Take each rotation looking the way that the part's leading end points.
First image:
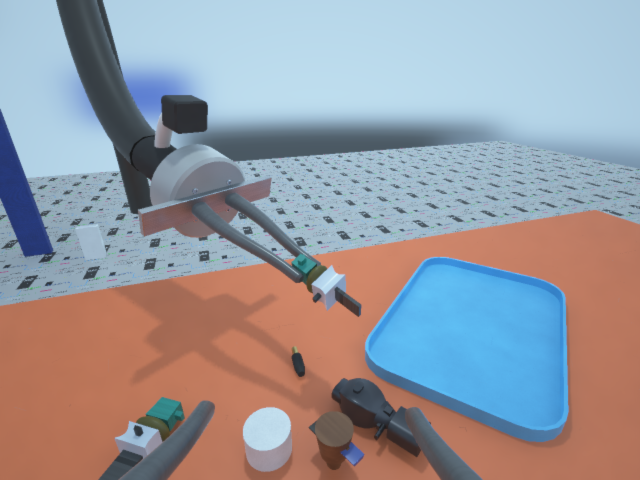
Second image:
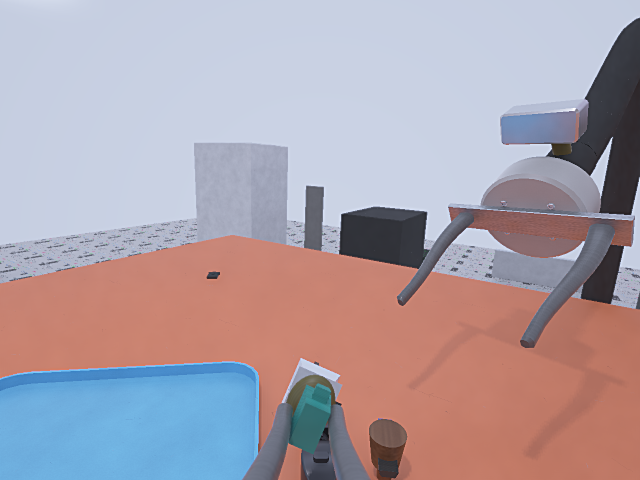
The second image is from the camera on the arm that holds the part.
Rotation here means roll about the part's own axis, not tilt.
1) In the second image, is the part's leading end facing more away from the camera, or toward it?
away

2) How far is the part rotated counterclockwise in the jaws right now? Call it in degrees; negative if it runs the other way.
-21

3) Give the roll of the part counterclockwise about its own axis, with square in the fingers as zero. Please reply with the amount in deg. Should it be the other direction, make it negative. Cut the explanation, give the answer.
-21
